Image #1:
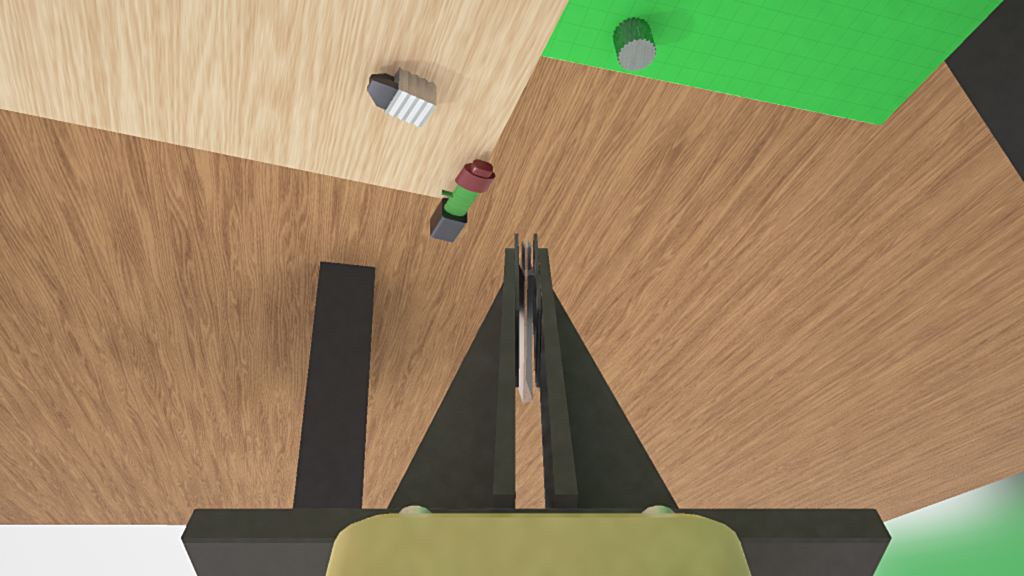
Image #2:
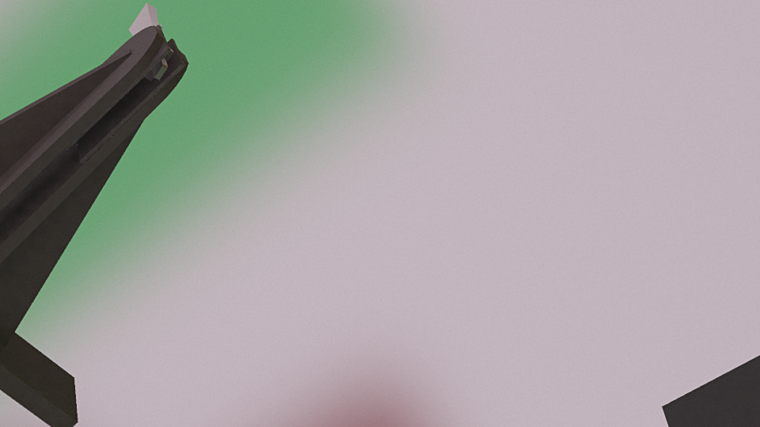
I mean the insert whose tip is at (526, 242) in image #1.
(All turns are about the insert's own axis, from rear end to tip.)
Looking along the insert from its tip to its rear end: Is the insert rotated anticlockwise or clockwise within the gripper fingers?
anticlockwise
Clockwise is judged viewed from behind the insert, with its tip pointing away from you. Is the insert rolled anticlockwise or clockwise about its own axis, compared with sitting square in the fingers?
clockwise
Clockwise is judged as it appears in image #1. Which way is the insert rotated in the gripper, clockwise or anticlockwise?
anticlockwise
